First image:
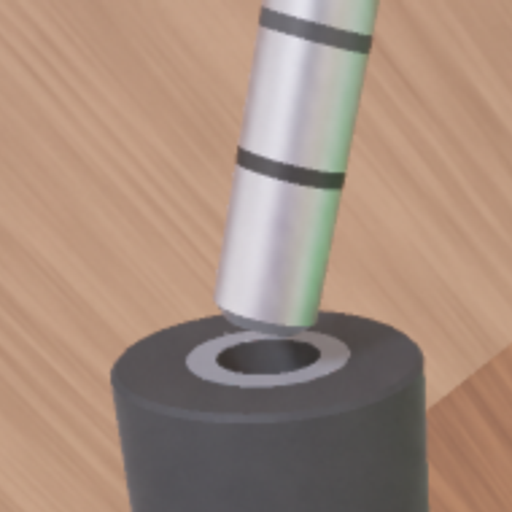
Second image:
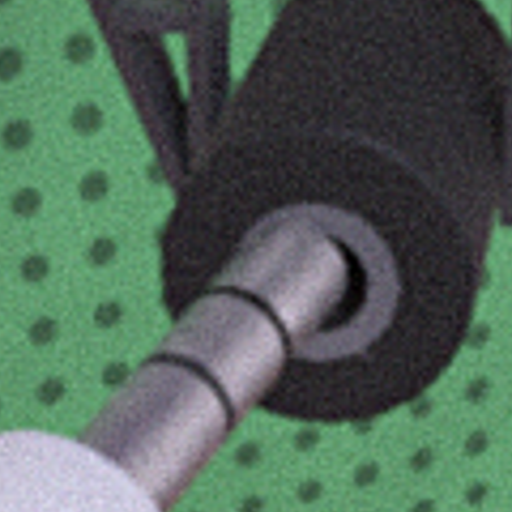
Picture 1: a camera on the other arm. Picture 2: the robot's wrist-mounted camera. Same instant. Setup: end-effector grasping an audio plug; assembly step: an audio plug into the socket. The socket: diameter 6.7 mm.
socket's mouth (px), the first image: [268, 356]
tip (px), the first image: [262, 324]
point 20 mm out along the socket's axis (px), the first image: [237, 17]
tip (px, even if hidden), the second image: [303, 259]
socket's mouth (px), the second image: [315, 283]
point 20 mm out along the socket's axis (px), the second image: [257, 435]
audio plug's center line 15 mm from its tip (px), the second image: [194, 389]
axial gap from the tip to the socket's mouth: 3.1 mm
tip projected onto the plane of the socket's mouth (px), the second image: [311, 239]
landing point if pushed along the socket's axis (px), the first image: [267, 373]
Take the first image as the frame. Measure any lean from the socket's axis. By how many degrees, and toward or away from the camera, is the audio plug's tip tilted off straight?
4 degrees, toward the camera.
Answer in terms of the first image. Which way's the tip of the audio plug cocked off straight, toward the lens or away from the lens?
Toward
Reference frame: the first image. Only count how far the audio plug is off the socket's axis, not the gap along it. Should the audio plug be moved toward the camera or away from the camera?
away from the camera
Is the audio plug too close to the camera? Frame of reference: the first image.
Yes.
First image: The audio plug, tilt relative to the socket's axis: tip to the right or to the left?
left
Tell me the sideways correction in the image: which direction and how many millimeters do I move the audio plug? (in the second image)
Right, 1.2 mm
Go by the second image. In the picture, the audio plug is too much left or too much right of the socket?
Too much left
